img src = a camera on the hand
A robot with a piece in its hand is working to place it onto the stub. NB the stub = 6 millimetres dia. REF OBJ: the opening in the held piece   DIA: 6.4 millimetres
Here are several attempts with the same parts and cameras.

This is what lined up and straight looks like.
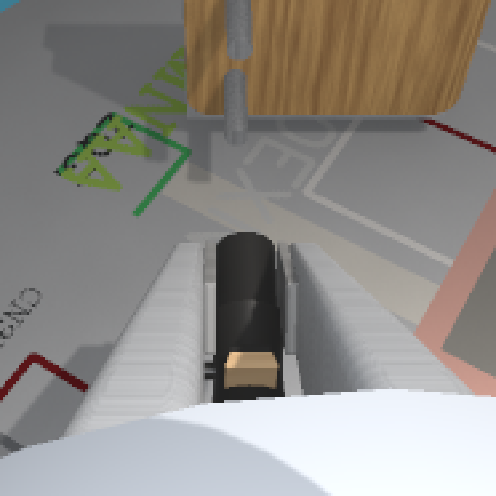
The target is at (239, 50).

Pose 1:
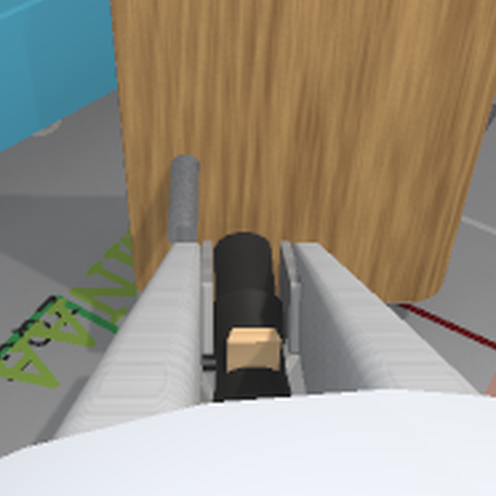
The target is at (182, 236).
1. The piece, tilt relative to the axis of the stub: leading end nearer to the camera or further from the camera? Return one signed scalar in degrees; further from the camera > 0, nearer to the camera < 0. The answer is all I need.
0
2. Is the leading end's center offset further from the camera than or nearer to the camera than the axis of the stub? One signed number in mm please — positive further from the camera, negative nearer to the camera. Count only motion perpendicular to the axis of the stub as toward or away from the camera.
-1
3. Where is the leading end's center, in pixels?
(242, 250)

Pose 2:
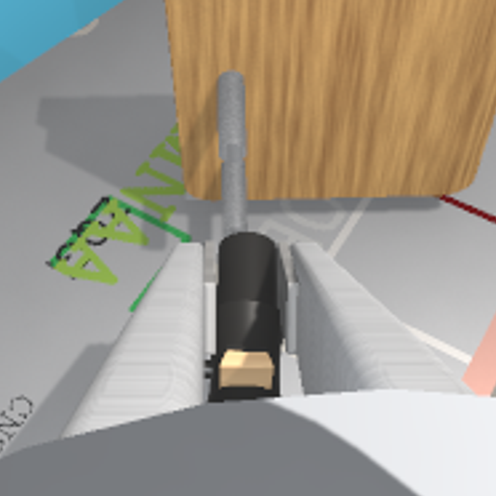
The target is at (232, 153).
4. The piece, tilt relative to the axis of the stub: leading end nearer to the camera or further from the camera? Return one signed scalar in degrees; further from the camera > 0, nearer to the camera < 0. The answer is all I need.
0
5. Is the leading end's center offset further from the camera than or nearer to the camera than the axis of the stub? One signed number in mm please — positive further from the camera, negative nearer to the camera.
-3
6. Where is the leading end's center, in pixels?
(247, 247)

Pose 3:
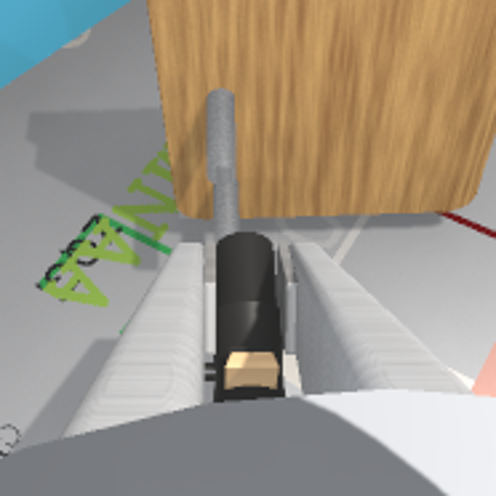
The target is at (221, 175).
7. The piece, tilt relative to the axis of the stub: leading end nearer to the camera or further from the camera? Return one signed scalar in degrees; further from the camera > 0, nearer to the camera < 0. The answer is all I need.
0
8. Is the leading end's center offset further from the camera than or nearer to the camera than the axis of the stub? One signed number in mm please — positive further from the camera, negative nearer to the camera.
0
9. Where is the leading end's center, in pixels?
(244, 247)

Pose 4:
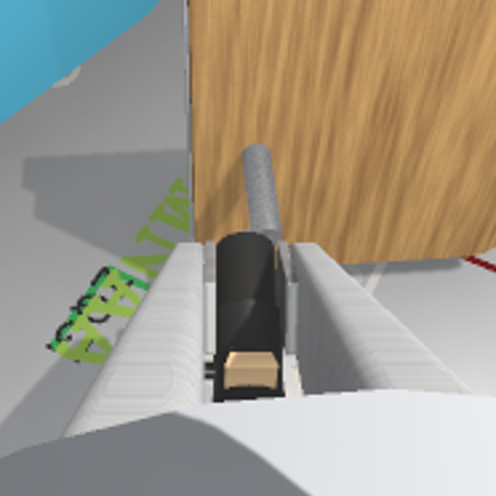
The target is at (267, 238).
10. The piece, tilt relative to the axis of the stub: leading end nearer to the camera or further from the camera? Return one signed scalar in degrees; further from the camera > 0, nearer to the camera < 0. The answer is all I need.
0
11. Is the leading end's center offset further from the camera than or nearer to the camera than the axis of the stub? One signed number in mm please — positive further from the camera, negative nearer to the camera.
-1
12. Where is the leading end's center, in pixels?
(244, 247)

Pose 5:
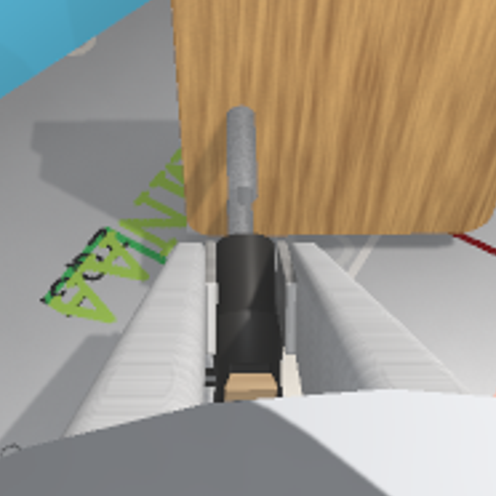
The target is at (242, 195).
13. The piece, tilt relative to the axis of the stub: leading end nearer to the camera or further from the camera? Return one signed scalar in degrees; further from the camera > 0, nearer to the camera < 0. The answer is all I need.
-10
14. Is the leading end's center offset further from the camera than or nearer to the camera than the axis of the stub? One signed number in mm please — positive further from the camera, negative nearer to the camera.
0
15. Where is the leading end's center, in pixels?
(244, 244)

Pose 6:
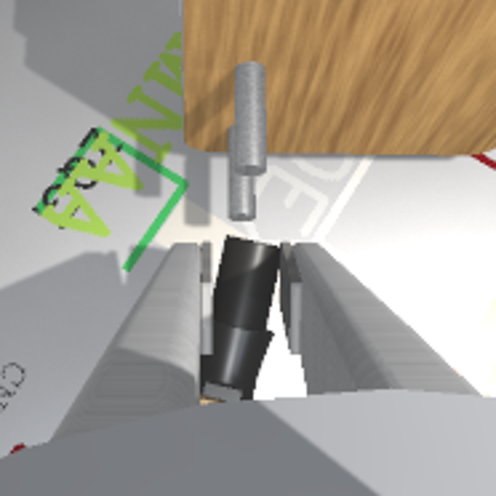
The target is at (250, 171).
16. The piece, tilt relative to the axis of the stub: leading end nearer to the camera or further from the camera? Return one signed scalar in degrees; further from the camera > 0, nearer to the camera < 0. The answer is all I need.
-16
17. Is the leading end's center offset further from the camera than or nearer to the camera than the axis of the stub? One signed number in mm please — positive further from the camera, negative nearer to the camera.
3
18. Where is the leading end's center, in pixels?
(255, 241)

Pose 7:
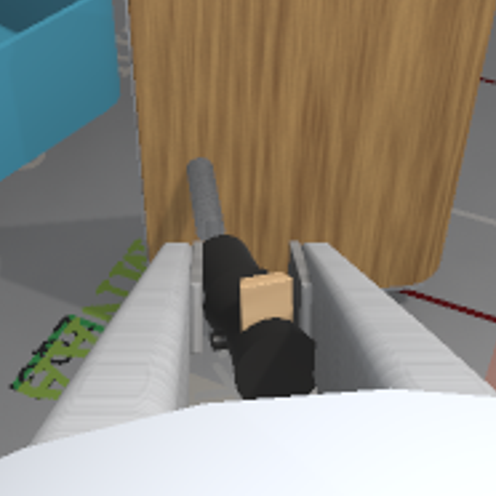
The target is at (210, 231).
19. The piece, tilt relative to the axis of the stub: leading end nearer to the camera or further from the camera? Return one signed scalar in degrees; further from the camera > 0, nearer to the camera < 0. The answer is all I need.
14
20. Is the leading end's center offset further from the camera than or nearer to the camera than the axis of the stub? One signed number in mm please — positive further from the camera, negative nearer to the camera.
-5
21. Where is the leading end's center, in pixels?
(220, 260)
